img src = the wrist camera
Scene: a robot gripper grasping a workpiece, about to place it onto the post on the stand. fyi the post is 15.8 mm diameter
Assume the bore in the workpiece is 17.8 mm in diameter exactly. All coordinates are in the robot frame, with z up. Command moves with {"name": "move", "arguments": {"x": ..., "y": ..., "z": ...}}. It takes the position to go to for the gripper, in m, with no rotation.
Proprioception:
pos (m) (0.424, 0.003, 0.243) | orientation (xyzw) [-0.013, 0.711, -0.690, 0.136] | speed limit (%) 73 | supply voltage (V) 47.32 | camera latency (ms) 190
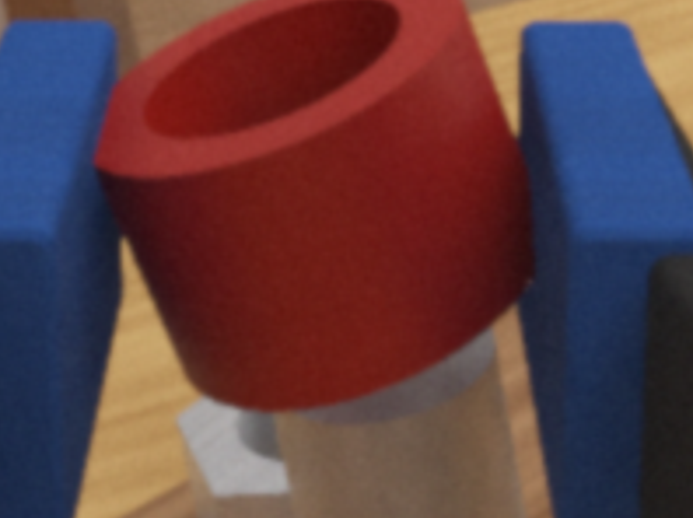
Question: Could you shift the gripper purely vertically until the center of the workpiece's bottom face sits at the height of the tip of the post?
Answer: {"name": "move", "arguments": {"x": 0.424, "y": 0.003, "z": 0.237}}

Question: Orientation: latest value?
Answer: [-0.013, 0.711, -0.690, 0.136]

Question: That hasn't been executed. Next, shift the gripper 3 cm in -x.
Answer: {"name": "move", "arguments": {"x": 0.394, "y": 0.003, "z": 0.243}}
